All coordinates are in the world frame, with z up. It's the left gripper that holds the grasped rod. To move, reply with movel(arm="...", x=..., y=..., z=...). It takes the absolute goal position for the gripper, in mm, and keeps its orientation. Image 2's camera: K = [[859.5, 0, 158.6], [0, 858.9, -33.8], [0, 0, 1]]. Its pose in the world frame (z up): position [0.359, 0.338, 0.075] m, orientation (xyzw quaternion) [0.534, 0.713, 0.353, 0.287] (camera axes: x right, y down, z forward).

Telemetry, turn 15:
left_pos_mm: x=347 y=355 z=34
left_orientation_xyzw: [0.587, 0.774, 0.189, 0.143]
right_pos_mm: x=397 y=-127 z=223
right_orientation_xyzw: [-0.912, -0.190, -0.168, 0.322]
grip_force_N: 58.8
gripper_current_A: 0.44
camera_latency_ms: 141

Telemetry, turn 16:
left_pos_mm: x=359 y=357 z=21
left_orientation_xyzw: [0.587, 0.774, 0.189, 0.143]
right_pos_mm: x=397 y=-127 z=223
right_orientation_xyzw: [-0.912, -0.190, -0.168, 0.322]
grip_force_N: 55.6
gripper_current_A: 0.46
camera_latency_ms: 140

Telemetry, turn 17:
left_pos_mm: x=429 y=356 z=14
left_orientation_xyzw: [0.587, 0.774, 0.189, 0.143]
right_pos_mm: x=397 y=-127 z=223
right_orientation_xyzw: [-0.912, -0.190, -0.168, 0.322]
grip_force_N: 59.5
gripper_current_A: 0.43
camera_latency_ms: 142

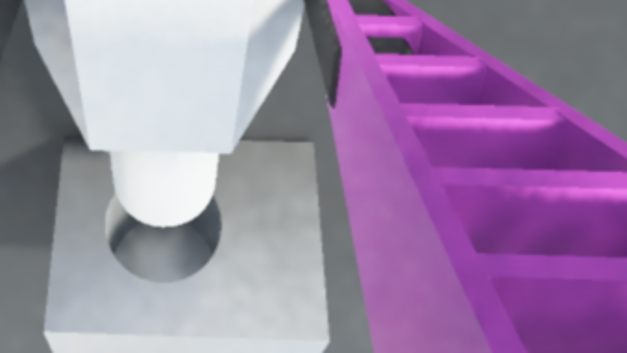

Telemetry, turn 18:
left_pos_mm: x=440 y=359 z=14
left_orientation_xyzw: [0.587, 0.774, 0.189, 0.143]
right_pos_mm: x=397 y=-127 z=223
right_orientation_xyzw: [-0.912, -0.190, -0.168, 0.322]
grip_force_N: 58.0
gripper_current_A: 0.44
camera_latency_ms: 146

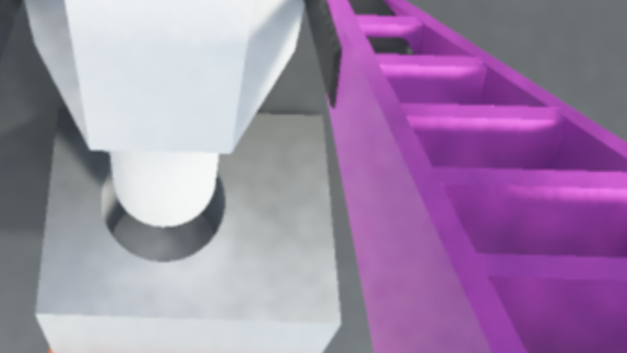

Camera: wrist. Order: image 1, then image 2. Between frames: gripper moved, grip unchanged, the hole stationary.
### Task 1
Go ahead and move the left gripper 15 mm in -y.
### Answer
movel(arm="left", x=440, y=344, z=14)

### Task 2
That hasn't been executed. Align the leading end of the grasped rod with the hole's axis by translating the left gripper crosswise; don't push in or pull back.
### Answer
movel(arm="left", x=440, y=359, z=15)
